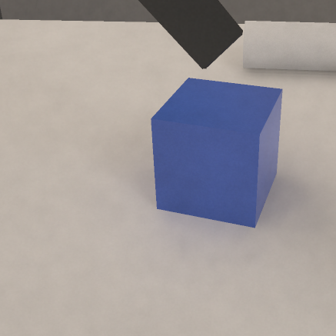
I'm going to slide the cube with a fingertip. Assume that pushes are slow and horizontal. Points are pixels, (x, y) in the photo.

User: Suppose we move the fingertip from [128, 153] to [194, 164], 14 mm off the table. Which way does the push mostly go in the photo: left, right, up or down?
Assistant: right

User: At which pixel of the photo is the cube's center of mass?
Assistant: [219, 148]

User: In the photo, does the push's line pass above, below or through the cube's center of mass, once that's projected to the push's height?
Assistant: Through it

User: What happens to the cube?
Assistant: It slides along with almost no turn.
